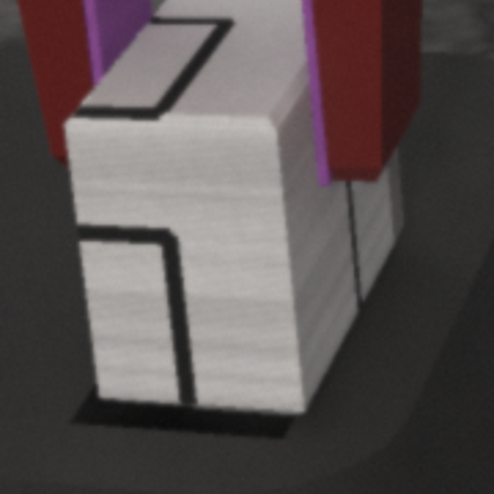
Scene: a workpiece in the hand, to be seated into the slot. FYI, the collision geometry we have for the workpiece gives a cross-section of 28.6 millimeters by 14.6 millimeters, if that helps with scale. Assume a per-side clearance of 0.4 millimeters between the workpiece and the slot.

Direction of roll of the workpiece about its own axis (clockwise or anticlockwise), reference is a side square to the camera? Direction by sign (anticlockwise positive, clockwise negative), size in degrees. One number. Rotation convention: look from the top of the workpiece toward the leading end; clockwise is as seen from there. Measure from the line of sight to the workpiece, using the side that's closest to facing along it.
-19

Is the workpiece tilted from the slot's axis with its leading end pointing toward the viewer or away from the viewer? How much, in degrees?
0°

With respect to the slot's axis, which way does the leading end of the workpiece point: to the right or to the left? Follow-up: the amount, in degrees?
0°

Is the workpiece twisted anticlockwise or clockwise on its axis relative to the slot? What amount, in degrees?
0°

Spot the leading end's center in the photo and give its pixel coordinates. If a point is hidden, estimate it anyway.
(259, 315)

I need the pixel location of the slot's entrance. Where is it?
(235, 330)

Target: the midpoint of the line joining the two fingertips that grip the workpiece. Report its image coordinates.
(238, 148)

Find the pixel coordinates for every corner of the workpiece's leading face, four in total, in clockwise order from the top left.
(225, 229), (393, 237), (297, 414), (113, 401)

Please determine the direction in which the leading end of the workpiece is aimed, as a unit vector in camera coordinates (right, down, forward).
[0.13, 0.92, 0.36]

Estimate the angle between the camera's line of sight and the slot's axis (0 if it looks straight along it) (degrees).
63°

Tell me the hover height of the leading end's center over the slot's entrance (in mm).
0.9 mm

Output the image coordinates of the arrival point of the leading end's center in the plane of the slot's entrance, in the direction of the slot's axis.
(260, 327)

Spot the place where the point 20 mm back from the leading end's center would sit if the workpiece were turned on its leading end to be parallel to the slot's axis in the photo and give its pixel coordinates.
(232, 61)
